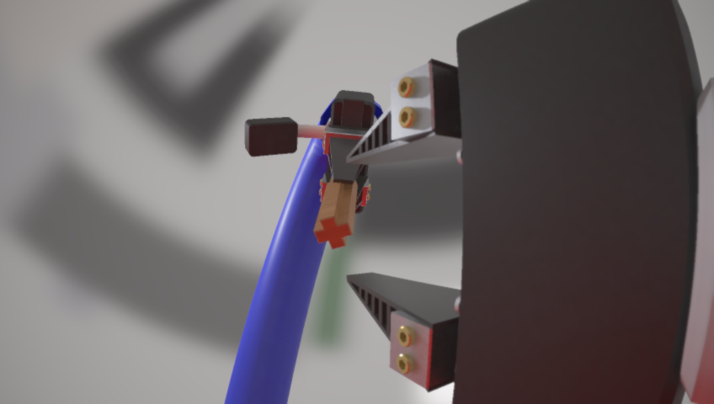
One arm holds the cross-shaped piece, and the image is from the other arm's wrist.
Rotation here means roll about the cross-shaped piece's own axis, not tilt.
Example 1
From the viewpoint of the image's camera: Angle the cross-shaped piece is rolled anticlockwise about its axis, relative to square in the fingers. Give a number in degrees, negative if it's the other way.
24

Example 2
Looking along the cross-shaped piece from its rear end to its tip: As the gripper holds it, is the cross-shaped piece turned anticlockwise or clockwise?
Clockwise

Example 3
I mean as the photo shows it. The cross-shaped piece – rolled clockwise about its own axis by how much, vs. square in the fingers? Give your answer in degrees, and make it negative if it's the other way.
-24

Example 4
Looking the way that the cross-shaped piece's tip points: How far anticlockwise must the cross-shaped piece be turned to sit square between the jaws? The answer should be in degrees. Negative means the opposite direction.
24
